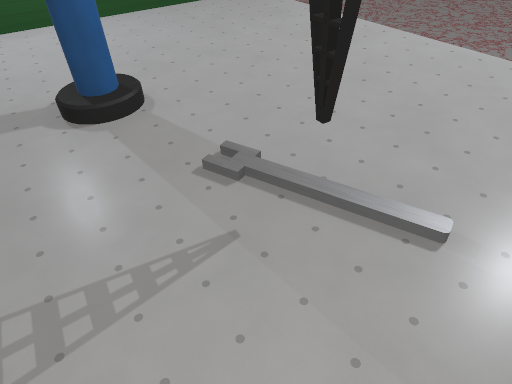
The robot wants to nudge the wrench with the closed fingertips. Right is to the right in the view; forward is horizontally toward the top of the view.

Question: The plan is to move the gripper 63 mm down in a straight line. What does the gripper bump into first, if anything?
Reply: The wrench
